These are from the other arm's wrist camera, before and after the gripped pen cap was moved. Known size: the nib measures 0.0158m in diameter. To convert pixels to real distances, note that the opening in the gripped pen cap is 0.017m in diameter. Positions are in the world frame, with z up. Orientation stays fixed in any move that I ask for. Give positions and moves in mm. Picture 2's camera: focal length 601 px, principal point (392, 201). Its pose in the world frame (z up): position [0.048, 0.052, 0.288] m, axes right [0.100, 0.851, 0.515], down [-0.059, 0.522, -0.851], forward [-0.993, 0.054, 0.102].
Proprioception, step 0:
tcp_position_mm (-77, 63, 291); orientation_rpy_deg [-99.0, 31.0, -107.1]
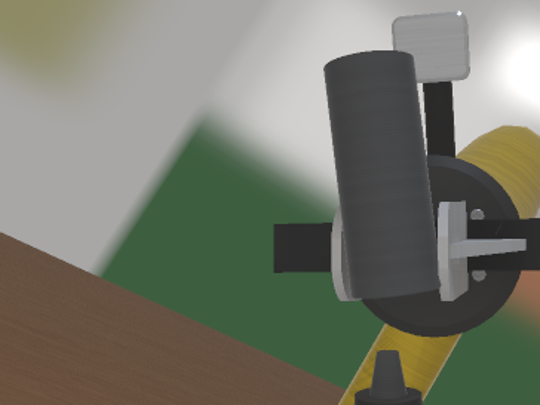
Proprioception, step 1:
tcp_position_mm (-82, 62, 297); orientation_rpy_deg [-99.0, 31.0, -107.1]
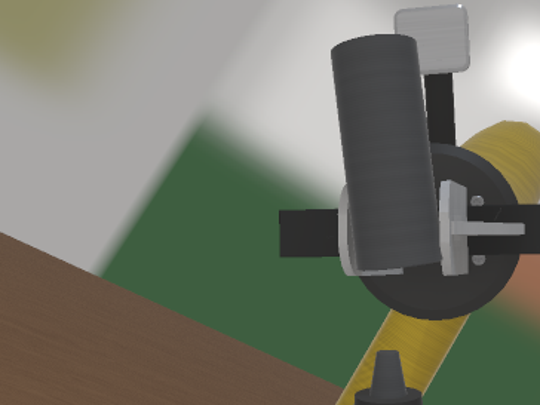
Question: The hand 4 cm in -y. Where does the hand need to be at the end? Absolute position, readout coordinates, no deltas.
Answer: (-82, 22, 297)
